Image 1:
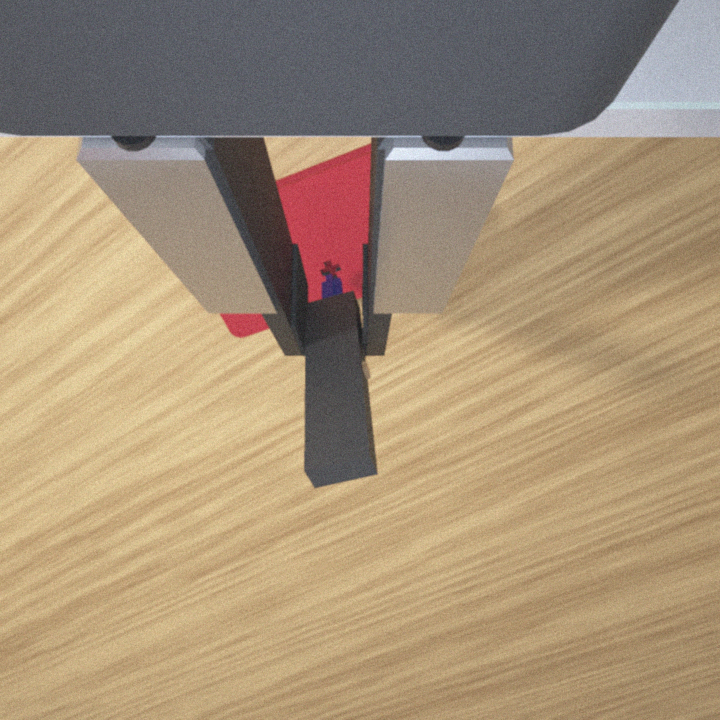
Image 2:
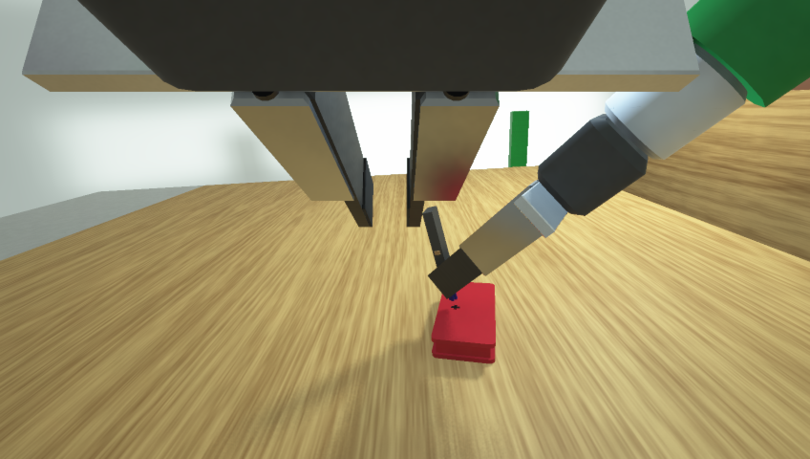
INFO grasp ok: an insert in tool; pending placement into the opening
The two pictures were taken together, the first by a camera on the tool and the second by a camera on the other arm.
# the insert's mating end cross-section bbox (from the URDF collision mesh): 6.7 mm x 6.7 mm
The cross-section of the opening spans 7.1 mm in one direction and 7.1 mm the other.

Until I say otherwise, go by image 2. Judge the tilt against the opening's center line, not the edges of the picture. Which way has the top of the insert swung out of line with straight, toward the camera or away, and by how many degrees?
Away from the camera, 2°
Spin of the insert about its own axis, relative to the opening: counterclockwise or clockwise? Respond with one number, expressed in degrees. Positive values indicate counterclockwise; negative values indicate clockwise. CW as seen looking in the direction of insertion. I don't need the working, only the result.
-5
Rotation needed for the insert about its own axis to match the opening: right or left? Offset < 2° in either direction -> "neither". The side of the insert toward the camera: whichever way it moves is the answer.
right
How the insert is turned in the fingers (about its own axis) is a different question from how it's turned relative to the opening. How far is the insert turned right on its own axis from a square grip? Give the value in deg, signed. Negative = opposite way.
16
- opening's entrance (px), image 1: (330, 270)
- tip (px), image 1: (331, 282)
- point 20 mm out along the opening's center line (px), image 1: (327, 294)
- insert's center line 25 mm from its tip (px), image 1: (334, 330)
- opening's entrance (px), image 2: (455, 307)
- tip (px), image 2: (453, 299)
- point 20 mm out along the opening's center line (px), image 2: (455, 285)
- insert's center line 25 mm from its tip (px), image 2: (446, 271)
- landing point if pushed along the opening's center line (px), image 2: (453, 307)
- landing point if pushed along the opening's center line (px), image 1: (332, 273)
